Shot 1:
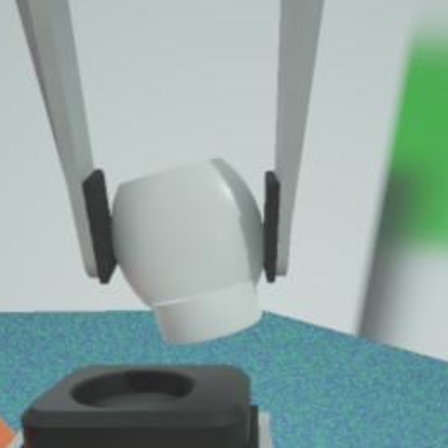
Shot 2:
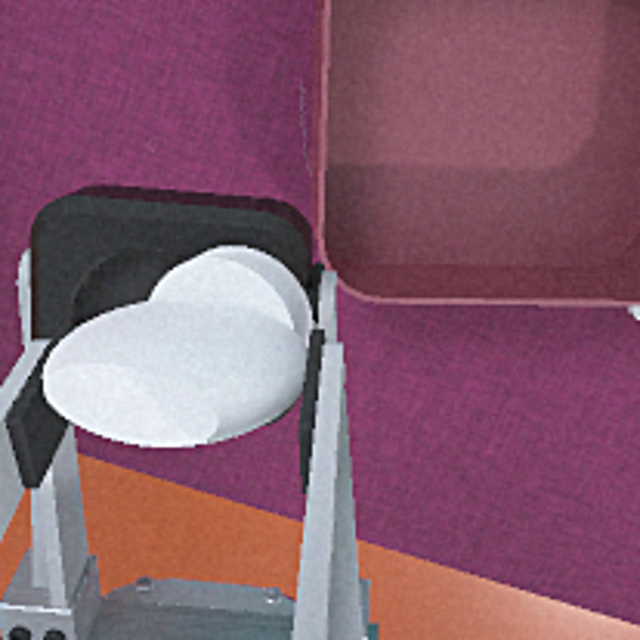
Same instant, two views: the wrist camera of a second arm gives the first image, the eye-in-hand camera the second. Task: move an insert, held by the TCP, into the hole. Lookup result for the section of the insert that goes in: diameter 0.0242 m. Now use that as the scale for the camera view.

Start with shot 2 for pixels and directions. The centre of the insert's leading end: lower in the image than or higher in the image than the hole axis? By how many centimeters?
Higher, 0.5 cm
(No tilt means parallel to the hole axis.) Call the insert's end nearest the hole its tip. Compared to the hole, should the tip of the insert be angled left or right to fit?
Left.
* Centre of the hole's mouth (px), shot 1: [134, 386]
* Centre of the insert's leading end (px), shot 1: [213, 328]
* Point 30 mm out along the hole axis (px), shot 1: [123, 252]
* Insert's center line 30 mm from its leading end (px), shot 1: [176, 196]
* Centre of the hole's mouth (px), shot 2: [148, 327]
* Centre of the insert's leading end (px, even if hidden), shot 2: [243, 320]
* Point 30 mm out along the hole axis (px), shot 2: [92, 393]
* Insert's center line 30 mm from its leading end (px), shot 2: [149, 390]
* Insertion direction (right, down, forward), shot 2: [0.03, -0.25, 0.97]
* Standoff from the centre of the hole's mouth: 1.2 cm
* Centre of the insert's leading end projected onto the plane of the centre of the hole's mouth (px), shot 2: [254, 298]
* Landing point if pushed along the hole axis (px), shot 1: [215, 377]
